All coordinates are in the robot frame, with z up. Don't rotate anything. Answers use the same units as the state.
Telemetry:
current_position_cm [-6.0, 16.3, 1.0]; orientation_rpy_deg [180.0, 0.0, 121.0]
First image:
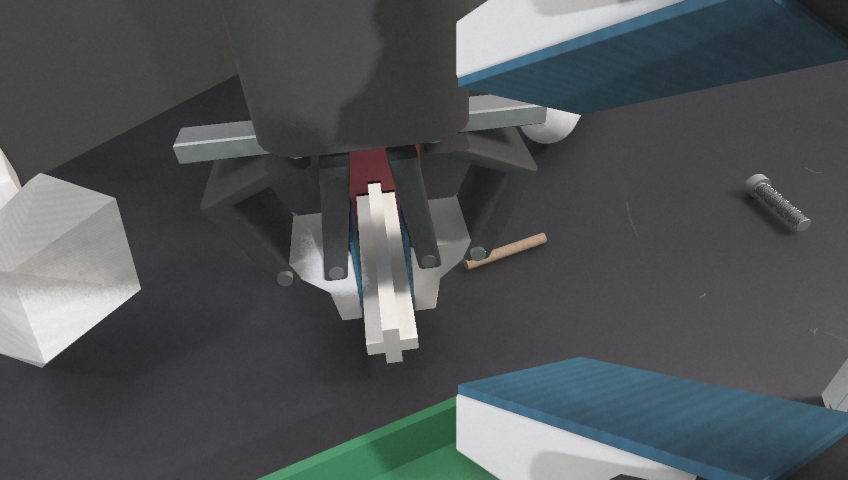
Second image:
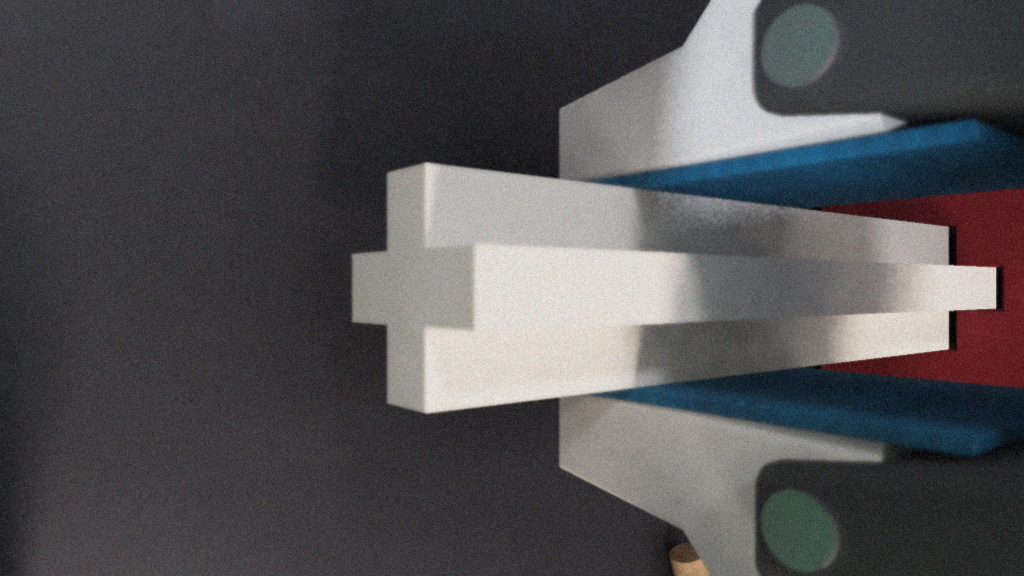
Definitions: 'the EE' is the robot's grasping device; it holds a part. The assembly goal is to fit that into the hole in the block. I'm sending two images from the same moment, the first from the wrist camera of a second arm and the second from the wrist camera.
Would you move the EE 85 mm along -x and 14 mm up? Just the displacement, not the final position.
[-8.5, 0.0, 1.4]
